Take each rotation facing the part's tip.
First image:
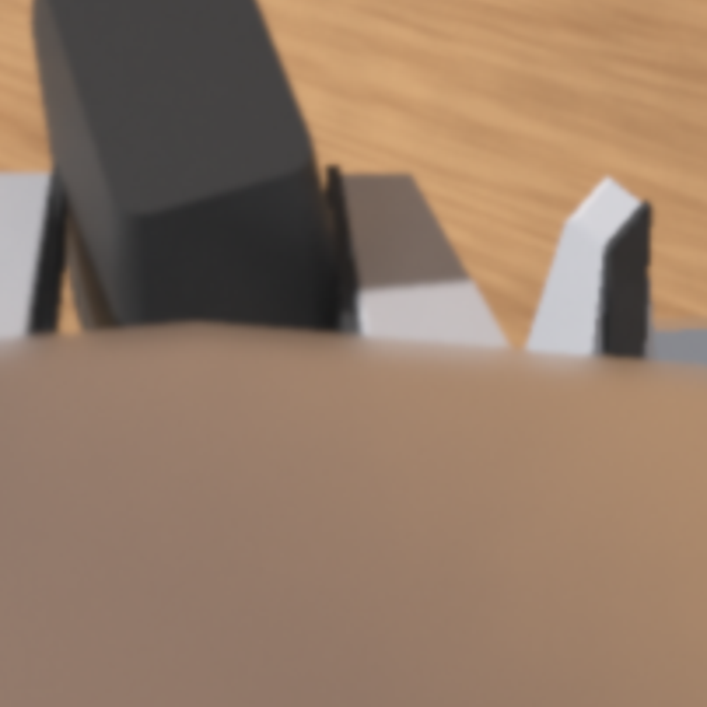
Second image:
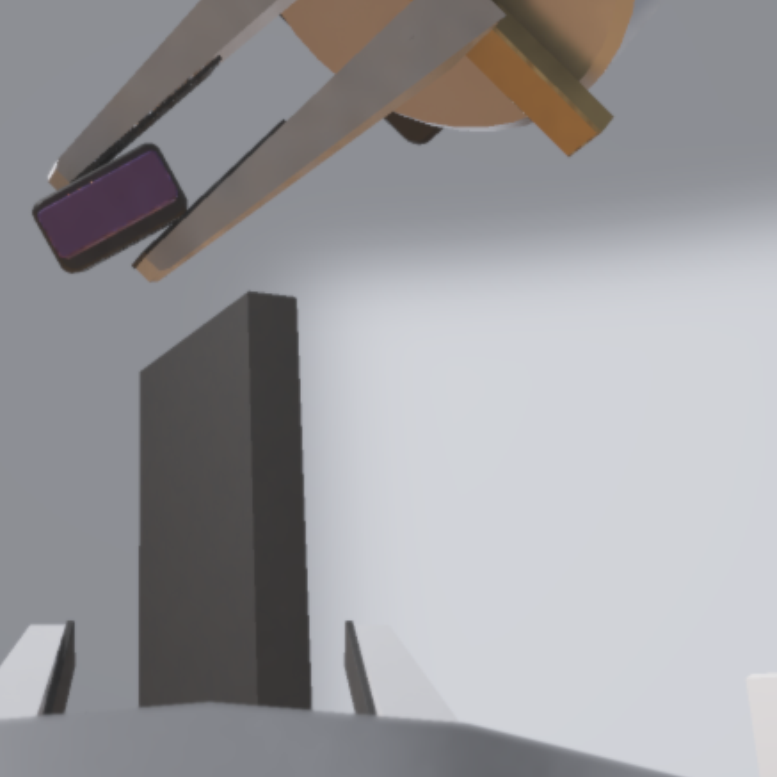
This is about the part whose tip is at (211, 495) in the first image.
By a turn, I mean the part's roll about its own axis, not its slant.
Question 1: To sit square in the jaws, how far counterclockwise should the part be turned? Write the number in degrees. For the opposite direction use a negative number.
17

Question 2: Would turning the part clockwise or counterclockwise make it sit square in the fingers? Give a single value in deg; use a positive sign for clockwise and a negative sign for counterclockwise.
-17
